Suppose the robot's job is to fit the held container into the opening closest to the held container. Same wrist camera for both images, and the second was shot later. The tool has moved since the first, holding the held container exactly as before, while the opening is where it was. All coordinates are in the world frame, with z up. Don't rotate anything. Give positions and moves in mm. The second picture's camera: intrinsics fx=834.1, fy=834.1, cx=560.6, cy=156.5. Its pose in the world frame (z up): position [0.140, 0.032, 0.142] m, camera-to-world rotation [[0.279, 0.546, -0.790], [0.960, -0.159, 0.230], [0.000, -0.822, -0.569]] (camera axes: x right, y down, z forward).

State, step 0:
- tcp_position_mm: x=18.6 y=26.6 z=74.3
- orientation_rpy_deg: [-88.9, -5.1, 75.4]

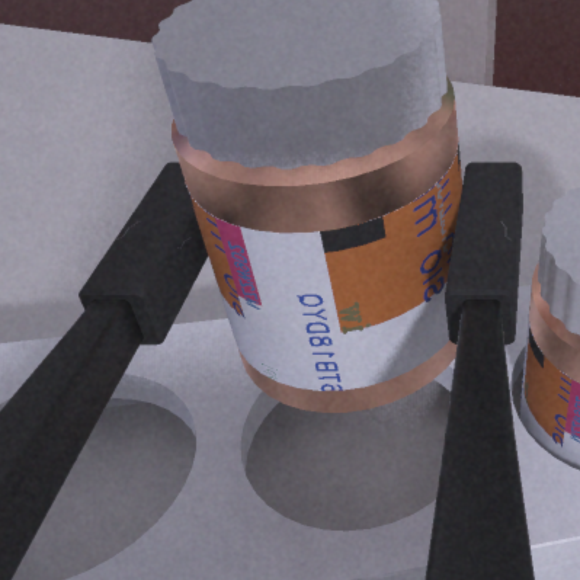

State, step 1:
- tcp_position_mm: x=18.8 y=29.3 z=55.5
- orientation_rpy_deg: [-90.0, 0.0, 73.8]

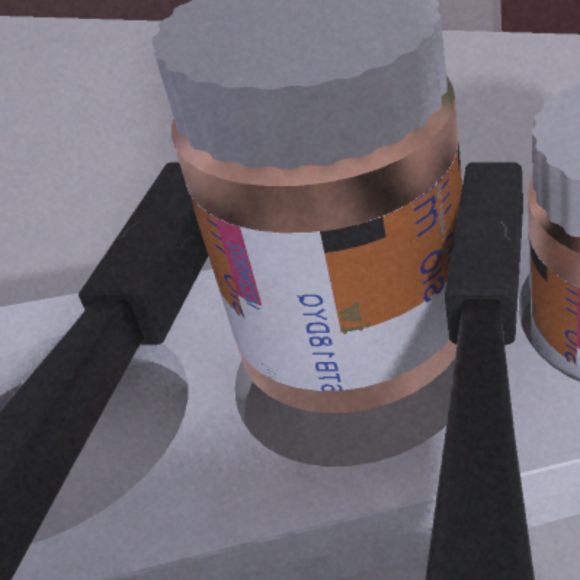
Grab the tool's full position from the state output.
x=18.8 y=29.3 z=55.5
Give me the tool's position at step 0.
x=18.6 y=26.6 z=74.3
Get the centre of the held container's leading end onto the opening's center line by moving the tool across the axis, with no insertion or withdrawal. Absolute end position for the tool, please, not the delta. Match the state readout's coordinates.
x=17.9 y=28.5 z=55.5
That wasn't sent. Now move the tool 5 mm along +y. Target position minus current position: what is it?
x=0.0 y=5.0 z=0.0
